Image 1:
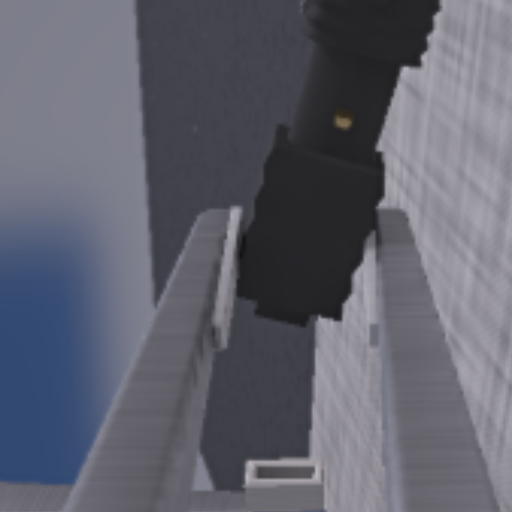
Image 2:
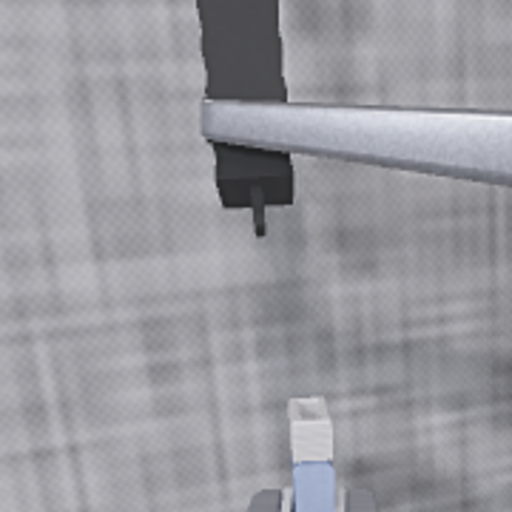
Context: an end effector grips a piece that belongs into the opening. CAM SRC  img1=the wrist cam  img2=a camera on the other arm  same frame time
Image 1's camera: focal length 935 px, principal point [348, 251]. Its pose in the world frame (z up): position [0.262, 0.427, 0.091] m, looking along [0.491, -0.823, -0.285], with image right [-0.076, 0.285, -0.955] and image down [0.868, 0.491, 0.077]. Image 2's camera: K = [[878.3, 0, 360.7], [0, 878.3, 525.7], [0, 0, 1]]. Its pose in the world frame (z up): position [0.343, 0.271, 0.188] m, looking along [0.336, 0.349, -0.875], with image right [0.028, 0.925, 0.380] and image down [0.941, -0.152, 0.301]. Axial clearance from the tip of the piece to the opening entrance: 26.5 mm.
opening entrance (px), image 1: [285, 470]
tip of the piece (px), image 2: [260, 231]
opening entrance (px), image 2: [309, 408]
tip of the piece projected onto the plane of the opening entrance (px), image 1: [287, 447]
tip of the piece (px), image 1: [280, 319]
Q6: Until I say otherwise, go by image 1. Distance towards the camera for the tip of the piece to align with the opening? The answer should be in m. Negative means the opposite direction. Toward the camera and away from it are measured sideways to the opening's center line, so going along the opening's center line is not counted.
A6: 0.0057
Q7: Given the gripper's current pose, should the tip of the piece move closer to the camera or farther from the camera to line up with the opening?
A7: closer
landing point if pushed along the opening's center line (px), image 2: [272, 410]
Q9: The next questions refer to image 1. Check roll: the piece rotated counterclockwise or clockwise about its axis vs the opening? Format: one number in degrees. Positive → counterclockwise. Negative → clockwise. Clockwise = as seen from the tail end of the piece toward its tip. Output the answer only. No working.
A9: 0
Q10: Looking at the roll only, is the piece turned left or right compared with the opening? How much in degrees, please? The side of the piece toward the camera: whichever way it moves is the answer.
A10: 0 degrees
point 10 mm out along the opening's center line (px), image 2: [306, 344]
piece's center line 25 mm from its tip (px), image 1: [321, 178]
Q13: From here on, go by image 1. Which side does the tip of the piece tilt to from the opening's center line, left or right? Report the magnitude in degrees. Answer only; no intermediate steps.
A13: 17 degrees left
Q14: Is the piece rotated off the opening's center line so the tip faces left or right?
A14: left
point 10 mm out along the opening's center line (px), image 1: [282, 423]
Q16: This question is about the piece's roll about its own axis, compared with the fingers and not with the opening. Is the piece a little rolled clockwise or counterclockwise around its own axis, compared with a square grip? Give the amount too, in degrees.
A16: 0 degrees
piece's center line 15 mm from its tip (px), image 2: [249, 120]
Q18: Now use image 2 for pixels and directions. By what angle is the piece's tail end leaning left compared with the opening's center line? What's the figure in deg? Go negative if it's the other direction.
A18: 2
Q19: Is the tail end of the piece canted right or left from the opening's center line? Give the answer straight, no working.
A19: left
